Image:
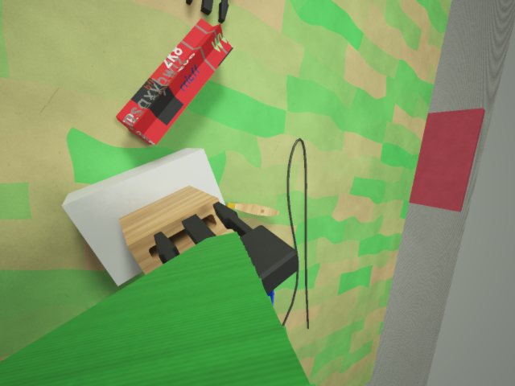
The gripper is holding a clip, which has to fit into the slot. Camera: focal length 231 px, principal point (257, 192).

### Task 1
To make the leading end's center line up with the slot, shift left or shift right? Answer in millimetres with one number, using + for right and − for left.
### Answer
2
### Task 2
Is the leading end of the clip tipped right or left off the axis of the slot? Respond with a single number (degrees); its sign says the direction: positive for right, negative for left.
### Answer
-2
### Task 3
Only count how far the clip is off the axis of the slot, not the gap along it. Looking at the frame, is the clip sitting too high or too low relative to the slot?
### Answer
Too high
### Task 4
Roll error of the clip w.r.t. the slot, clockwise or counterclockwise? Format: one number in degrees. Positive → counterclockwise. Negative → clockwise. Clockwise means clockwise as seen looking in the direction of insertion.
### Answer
0
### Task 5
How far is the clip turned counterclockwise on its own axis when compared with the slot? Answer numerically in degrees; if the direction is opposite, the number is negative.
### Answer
0
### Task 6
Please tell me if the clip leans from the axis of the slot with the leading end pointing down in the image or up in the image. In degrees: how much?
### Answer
11° up
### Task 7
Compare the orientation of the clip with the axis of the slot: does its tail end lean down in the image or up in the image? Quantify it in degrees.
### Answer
11° down
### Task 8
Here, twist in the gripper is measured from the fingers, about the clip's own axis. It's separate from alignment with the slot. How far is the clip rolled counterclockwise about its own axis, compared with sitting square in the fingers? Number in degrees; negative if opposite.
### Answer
1
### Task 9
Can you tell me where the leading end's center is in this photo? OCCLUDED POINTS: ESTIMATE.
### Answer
(190, 222)
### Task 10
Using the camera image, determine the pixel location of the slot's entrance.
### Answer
(185, 236)
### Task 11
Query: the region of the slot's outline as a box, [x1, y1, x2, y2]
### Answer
[147, 213, 217, 262]
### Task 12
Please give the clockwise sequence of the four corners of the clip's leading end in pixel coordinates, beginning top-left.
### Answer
(153, 235), (218, 201), (222, 212), (159, 246)
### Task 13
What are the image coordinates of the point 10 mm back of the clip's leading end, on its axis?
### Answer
(199, 233)
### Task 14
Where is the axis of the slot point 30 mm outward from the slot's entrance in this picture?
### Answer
(208, 259)
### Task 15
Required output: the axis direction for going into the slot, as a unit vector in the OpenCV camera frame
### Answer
[-0.57, -0.17, 0.81]
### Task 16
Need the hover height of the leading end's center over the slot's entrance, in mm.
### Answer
17
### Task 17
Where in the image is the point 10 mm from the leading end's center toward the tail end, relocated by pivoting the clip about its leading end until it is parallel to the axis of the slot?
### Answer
(198, 229)
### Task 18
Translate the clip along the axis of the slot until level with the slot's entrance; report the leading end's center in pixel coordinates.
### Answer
(179, 213)
